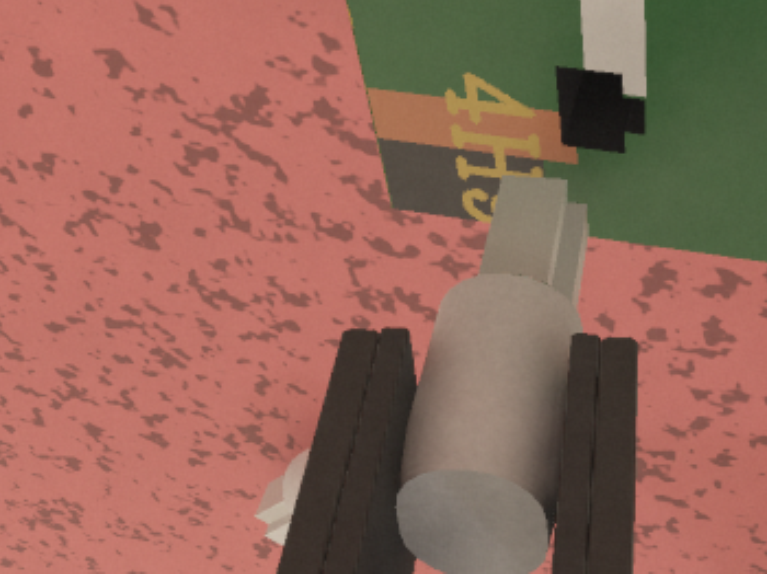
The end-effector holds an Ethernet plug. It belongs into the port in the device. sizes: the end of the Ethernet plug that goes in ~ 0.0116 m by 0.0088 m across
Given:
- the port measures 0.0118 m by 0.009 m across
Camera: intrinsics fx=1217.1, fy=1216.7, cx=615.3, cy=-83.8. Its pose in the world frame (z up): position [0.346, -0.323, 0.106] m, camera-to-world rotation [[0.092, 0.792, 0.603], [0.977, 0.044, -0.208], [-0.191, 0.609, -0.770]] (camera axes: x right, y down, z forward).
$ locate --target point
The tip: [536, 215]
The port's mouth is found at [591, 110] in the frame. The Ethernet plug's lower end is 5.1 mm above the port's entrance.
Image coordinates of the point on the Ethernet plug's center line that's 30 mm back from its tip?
[482, 476]
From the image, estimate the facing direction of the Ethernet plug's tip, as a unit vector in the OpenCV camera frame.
[0.10, -0.53, 0.84]
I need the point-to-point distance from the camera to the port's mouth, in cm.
12.6 cm
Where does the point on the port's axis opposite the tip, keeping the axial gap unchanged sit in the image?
[580, 148]
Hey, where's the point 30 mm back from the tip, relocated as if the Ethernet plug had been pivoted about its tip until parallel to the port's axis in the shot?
[452, 491]
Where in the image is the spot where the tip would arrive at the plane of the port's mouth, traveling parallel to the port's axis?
[547, 177]
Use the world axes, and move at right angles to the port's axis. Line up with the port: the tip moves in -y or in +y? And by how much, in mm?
+y, 6.1 mm
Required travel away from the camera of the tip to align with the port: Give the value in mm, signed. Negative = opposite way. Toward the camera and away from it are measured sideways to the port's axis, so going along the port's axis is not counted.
-12.5
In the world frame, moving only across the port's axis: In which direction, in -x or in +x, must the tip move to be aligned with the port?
-x
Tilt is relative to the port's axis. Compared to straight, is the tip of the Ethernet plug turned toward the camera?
No
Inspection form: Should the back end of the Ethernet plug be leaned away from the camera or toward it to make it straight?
The back end should be leaned 7° away from the camera.
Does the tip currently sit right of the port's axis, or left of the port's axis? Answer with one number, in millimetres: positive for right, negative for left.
-2.4
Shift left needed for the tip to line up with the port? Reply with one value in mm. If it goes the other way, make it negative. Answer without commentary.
-2.4
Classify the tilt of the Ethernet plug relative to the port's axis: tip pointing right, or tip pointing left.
left
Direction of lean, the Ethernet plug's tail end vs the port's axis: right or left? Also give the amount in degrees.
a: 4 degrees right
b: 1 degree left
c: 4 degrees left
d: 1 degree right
a
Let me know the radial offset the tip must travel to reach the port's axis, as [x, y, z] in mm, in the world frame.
[-11.2, 6.1, 0.0]
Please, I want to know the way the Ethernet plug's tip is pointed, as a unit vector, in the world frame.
[0.09, -0.10, -0.99]
